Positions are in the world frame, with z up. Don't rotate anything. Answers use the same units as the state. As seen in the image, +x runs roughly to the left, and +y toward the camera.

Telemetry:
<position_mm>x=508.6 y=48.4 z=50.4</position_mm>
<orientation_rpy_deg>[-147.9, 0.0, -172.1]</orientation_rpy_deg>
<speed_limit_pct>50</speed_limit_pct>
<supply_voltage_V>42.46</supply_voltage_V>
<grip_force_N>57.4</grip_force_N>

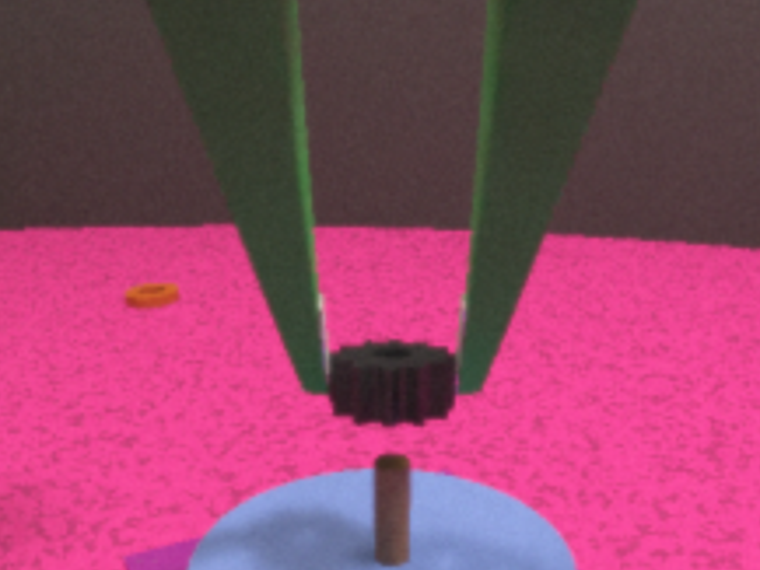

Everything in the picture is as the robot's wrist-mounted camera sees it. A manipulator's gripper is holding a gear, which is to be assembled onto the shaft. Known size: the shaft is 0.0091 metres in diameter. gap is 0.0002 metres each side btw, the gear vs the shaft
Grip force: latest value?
57.4 N
